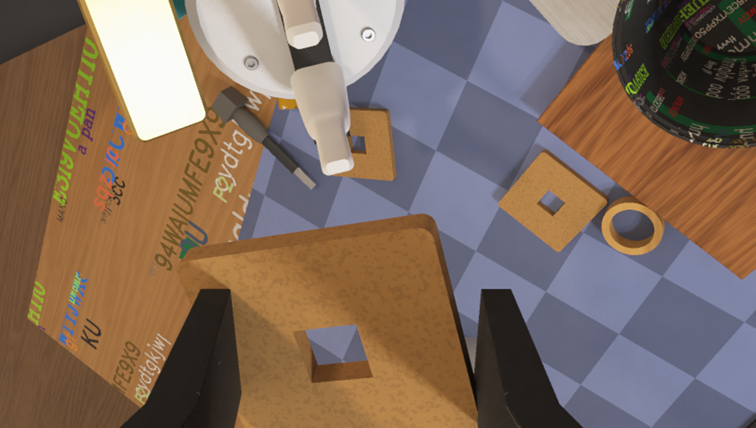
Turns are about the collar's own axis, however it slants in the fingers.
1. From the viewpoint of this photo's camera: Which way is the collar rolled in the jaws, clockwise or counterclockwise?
counterclockwise

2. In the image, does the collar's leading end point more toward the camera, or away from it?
away

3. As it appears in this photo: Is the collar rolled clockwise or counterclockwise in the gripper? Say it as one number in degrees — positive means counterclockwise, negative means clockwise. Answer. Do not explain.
15

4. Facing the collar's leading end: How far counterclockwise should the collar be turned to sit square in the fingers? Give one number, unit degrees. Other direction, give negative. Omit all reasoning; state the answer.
15

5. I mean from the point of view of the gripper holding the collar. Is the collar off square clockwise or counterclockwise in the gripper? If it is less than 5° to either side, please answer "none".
counterclockwise
